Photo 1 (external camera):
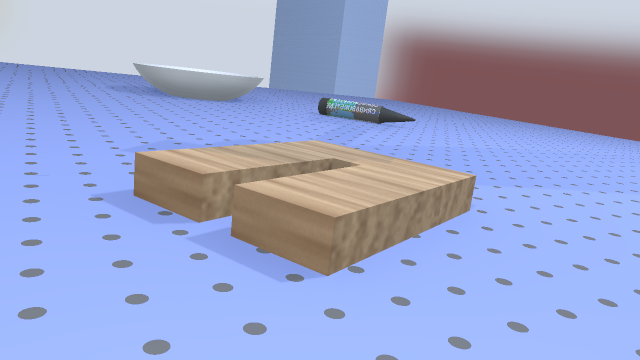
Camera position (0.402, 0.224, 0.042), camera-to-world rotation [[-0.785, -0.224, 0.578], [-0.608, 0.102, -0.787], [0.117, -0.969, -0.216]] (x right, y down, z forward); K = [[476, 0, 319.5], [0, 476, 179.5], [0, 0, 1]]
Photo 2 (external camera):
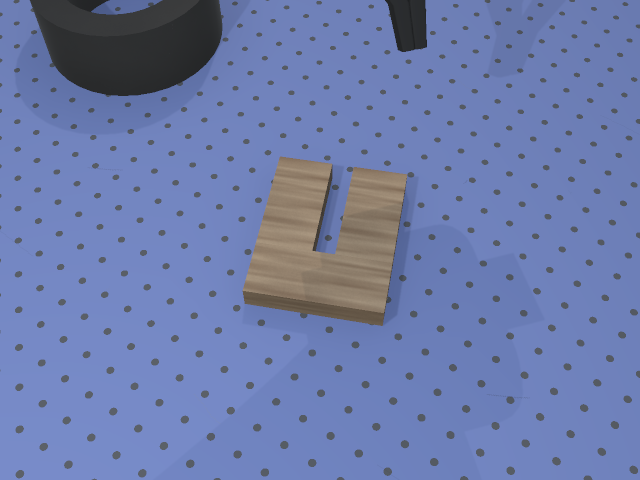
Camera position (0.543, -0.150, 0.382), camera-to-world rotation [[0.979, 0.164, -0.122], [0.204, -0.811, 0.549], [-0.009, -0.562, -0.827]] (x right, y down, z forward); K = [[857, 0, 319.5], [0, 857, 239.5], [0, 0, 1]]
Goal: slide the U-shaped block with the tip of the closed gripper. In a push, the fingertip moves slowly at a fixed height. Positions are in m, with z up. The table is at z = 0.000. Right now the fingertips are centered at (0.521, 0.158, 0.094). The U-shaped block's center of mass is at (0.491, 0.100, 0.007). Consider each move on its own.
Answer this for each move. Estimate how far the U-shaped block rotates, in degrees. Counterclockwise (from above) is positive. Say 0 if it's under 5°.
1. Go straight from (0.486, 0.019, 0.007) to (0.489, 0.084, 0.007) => 0
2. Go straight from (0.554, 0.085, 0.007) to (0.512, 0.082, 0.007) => -13
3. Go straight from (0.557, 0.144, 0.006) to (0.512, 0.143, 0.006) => 17
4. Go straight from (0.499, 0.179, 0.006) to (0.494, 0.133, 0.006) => 0
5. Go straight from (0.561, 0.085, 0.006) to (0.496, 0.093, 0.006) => -6
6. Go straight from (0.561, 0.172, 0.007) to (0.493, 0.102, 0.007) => 11
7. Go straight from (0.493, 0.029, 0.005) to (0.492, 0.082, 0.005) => 0
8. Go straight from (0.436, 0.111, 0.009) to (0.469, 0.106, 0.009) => 0
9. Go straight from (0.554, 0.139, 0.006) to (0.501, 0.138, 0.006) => 27
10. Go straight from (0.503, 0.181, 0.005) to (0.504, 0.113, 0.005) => -10
